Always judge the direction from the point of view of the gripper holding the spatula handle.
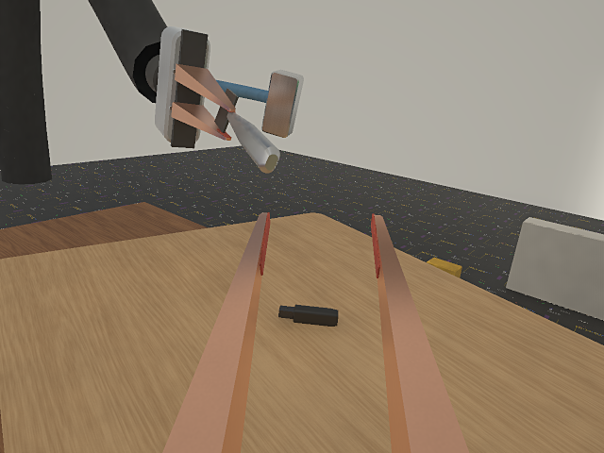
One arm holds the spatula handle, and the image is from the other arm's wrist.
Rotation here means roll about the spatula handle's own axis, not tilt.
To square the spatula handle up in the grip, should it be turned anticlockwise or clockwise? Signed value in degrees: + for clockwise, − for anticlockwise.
13
